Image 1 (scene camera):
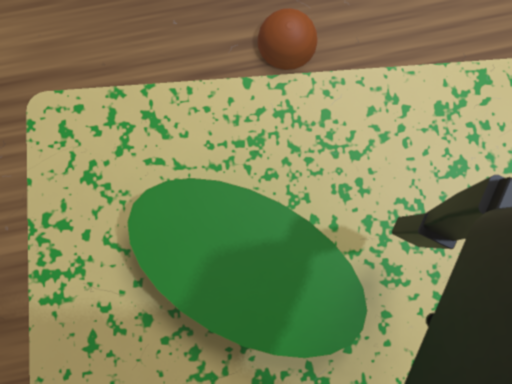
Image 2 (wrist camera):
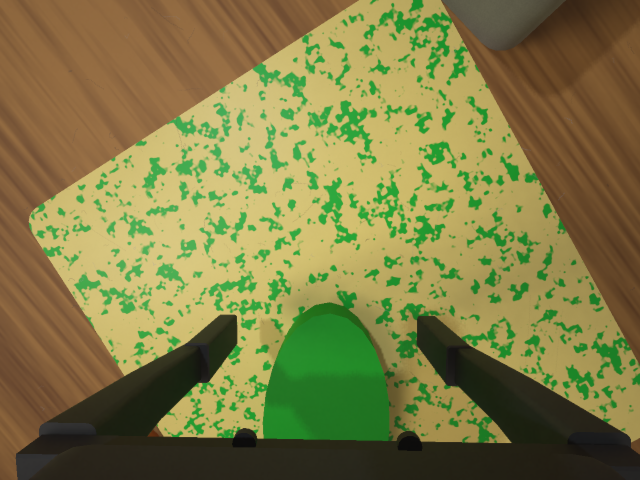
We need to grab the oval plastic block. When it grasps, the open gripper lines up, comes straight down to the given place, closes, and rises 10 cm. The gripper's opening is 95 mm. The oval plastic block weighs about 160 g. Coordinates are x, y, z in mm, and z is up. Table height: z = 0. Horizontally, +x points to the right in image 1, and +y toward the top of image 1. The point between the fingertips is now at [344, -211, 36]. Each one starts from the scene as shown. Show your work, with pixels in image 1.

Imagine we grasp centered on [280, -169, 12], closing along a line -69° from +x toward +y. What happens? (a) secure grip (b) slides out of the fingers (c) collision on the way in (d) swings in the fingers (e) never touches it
Open fingertips: [208, 164] and [267, 324]
Their height above the table: 12 mm
Way in: a finger hits the oval plastic block at [281, 324].
Answer: c

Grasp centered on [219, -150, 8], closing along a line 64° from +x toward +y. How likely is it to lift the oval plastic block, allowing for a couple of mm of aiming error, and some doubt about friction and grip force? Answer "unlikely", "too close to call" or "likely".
Open fingertips: [92, 284] and [170, 135]
Their height above the table: 8 mm
Way in: clear.
The fingers overlap it by 14 mm from their tips.
They meet a corner or a slope.
That's too steep for friction to hold.
Answer: unlikely
